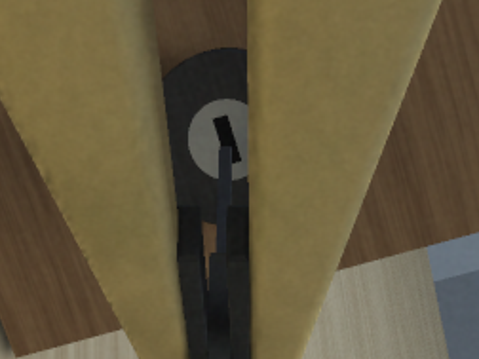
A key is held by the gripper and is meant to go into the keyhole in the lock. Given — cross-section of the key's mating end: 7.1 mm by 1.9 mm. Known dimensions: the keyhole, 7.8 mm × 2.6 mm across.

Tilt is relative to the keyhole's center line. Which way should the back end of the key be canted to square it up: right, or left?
It should be canted left.
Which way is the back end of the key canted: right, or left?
It's canted right.
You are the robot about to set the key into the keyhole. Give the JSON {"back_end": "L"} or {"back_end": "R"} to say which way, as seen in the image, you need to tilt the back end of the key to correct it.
{"back_end": "L"}
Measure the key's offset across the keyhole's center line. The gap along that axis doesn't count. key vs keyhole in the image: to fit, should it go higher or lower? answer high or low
high
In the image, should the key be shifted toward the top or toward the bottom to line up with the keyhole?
Toward the top
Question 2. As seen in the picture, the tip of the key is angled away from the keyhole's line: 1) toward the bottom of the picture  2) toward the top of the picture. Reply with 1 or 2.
2
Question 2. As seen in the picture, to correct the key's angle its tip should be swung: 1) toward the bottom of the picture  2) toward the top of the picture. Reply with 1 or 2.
1
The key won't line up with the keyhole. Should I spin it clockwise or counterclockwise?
Spin it 20.0° counterclockwise.
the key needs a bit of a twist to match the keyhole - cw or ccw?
ccw
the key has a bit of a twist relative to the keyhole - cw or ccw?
cw
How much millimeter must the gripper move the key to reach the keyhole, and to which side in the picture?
1 mm to the left
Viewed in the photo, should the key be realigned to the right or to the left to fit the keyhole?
Left
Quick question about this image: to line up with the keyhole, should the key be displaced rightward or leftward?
It should be displaced leftward.
